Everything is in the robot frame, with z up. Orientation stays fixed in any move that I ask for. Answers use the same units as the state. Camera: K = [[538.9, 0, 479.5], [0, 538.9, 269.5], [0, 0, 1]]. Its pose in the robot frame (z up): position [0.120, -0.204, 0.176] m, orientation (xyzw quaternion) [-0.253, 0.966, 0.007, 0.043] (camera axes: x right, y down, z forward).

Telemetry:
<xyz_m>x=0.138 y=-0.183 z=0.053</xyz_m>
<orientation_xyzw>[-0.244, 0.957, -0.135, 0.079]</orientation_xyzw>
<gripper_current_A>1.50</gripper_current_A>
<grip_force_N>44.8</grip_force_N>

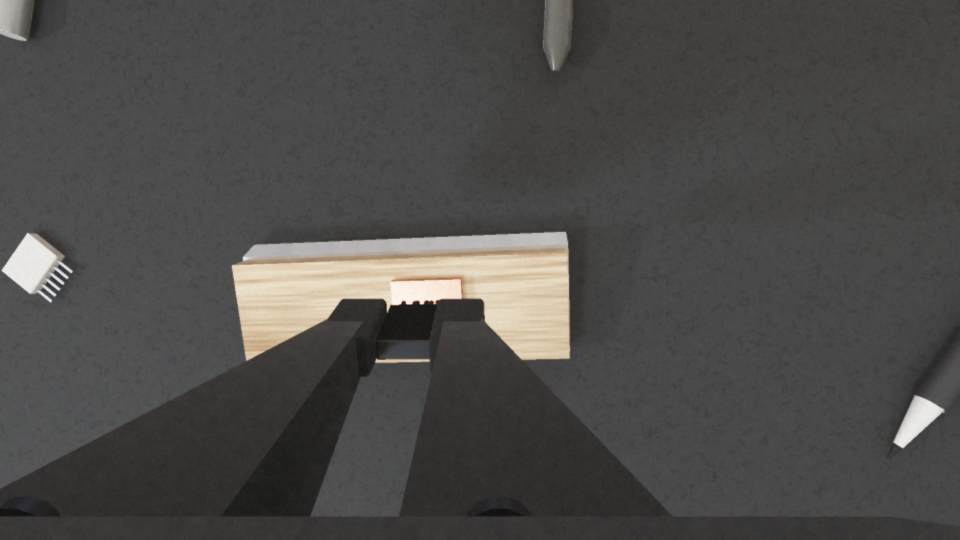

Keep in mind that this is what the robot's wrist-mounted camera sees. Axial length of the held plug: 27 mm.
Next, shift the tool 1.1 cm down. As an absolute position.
x=0.138 y=-0.183 z=0.042

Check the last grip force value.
44.8 N

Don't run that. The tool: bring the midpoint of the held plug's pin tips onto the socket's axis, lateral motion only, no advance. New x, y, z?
x=0.136 y=-0.176 z=0.051
